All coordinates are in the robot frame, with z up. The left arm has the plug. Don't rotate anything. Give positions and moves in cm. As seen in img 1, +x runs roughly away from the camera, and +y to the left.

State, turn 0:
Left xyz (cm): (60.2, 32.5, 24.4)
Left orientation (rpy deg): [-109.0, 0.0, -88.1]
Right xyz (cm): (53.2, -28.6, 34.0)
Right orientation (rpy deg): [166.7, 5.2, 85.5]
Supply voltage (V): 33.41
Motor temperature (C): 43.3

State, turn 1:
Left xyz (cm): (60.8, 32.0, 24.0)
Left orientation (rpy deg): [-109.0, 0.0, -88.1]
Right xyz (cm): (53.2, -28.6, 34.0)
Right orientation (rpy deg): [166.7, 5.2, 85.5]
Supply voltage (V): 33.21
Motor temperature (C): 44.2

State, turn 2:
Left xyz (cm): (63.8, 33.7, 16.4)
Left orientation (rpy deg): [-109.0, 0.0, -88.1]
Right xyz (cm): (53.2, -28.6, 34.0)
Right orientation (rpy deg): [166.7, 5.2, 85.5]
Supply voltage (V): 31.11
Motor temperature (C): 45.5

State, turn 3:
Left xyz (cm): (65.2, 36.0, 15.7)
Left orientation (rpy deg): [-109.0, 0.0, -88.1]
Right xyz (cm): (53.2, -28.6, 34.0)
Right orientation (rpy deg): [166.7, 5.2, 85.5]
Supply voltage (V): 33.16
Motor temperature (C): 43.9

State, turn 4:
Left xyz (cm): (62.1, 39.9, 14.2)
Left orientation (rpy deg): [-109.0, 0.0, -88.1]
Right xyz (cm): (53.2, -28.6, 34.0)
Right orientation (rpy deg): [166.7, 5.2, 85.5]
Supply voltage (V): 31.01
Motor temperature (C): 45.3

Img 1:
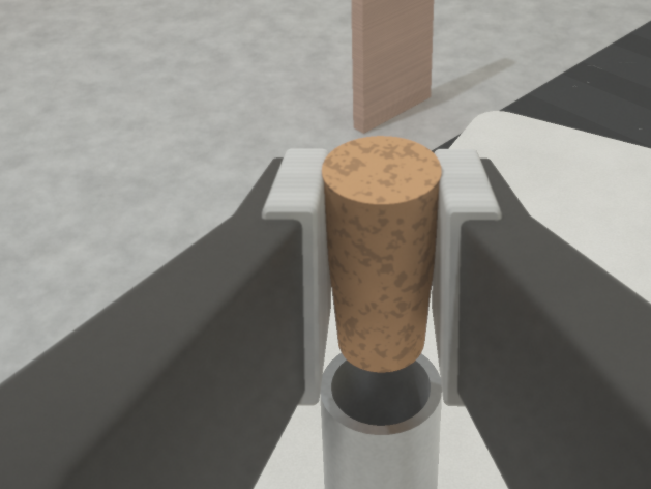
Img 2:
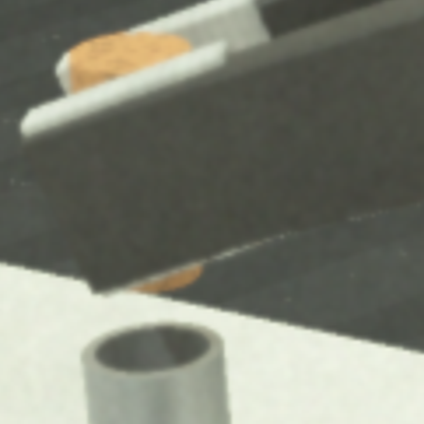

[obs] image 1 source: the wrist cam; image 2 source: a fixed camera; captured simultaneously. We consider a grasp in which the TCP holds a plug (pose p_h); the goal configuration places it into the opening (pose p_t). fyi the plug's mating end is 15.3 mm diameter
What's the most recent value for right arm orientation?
[166.7, 5.2, 85.5]
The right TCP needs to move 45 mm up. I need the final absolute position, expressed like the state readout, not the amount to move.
(53.2, -28.6, 38.5)
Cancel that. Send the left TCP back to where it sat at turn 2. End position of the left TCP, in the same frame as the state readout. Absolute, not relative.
(63.8, 33.7, 16.4)
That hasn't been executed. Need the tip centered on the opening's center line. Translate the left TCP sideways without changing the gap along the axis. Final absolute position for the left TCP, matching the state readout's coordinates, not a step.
(62.2, 39.9, 14.2)
